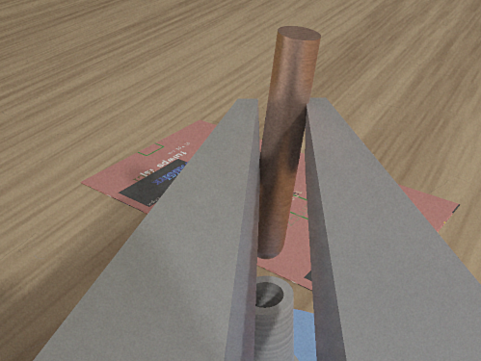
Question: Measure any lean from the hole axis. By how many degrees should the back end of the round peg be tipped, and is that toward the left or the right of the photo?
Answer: 9°, toward the left.
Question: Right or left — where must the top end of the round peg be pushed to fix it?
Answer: It must be pushed to the left.
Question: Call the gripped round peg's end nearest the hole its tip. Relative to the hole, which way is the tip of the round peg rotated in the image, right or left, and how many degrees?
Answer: Left, 9 degrees
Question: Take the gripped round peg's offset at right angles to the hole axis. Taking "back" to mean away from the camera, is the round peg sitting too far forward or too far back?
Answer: too far back
